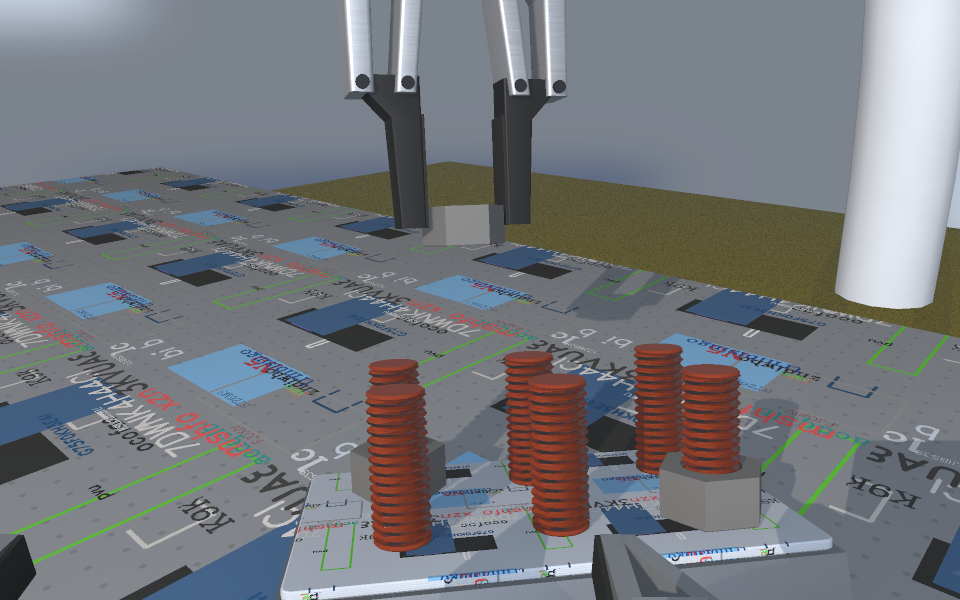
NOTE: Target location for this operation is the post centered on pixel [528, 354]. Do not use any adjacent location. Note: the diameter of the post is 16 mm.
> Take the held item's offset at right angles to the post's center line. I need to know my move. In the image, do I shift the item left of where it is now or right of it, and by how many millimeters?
Right of it, 20.2 mm

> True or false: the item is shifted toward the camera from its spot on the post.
False
